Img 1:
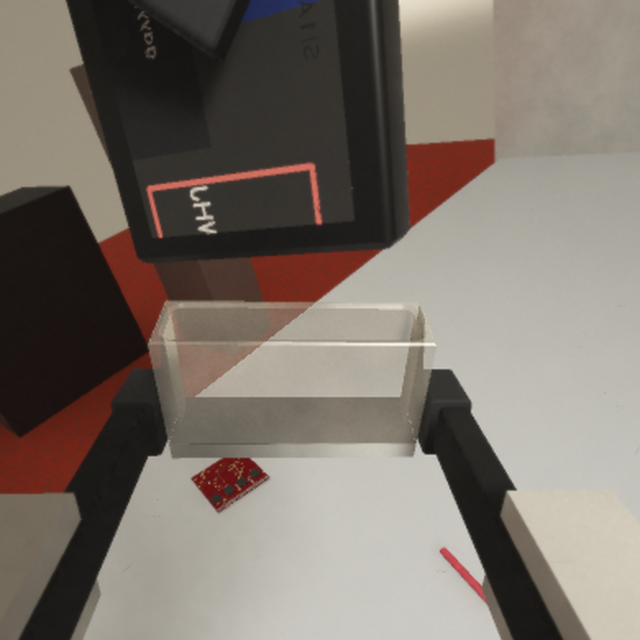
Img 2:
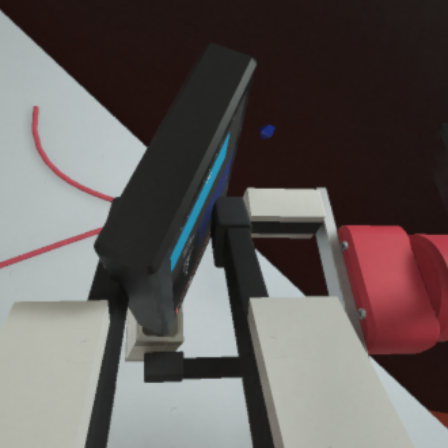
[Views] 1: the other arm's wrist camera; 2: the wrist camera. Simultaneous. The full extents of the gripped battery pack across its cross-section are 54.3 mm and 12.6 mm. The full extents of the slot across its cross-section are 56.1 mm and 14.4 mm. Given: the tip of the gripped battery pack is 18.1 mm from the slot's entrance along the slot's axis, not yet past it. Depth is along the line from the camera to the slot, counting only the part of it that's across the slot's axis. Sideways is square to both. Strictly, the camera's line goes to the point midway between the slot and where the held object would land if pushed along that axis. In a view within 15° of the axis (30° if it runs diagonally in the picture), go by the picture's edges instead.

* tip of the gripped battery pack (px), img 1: (265, 251)
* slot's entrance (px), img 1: (293, 320)
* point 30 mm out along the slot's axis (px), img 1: (293, 179)
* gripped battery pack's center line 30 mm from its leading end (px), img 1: (234, 69)
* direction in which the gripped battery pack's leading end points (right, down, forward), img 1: [0.13, 0.90, 0.42]
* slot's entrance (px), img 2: (160, 268)
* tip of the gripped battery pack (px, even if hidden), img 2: (182, 263)
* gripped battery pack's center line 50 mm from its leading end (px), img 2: (183, 210)
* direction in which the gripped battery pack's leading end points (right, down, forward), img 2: [-0.05, 0.40, 0.91]
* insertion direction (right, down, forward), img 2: [-0.27, 0.52, 0.81]
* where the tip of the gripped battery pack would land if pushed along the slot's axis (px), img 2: (171, 281)
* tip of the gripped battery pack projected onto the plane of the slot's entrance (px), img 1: (268, 332)

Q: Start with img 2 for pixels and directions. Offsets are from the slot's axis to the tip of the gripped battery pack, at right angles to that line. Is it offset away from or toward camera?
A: Toward

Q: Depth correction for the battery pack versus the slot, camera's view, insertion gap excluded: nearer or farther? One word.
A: farther

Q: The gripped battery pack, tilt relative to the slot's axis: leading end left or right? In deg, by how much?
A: right, 8°

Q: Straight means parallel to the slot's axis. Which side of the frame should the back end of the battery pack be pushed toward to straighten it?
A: Right

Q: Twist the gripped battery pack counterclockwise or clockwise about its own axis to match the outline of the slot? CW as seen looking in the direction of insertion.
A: counterclockwise

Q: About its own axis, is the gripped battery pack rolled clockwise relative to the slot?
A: yes

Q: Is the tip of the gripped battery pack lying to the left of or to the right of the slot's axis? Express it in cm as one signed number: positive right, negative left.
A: 0.67

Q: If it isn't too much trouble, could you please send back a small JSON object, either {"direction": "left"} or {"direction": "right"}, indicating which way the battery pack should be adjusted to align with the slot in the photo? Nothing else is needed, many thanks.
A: {"direction": "left"}

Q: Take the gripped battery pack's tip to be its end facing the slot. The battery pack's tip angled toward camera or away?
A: away

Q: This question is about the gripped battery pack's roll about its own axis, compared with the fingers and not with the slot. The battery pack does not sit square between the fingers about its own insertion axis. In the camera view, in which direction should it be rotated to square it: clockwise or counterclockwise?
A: Counterclockwise

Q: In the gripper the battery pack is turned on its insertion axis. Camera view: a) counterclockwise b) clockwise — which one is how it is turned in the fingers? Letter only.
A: b

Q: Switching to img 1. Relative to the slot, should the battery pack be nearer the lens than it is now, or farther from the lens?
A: Farther

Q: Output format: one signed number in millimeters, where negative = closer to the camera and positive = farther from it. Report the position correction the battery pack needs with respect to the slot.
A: 4.7
